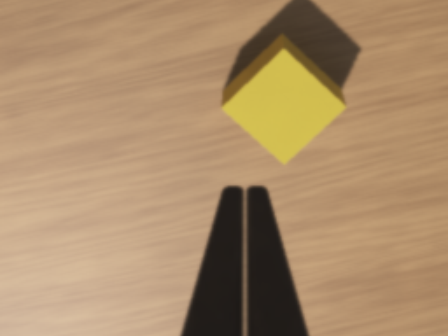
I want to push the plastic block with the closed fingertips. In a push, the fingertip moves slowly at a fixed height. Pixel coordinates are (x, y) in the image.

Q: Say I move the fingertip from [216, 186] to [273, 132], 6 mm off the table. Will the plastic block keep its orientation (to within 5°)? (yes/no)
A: no
